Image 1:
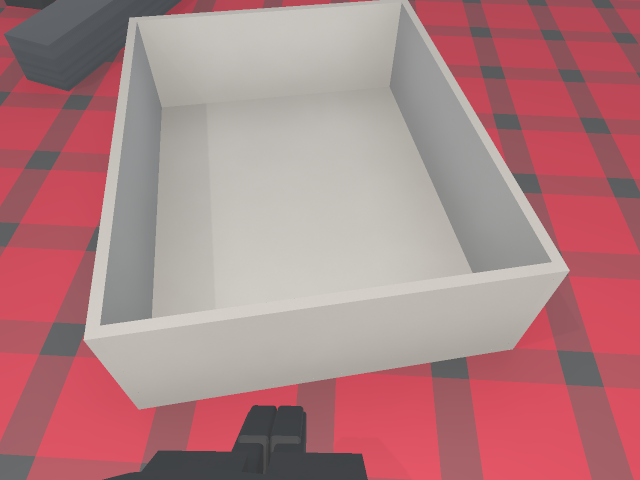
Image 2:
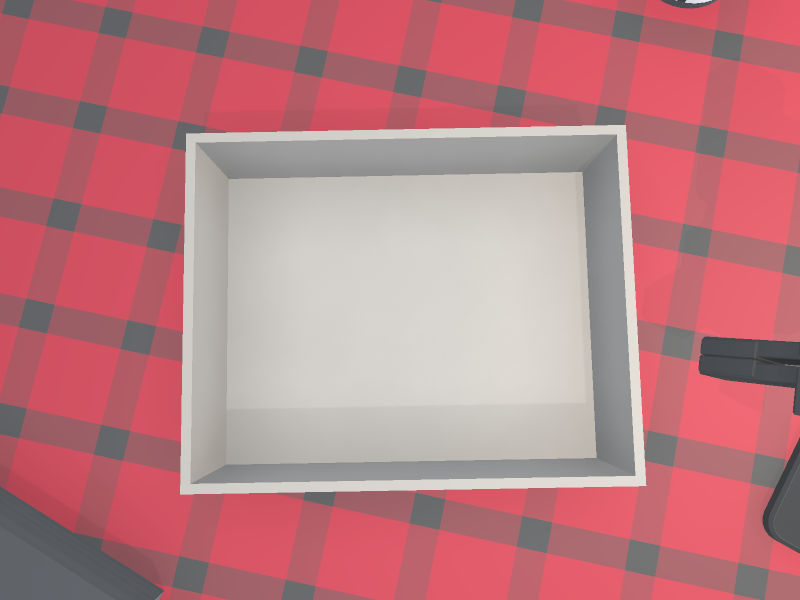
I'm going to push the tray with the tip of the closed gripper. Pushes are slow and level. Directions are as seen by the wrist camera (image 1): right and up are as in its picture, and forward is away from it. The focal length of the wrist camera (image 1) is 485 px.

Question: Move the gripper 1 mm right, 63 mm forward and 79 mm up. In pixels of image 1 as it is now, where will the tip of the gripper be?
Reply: (293, 182)

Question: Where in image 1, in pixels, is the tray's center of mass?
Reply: (299, 178)

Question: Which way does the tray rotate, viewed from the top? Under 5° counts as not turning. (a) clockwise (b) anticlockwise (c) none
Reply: c

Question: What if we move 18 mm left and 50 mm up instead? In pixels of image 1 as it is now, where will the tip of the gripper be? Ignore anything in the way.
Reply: (209, 263)
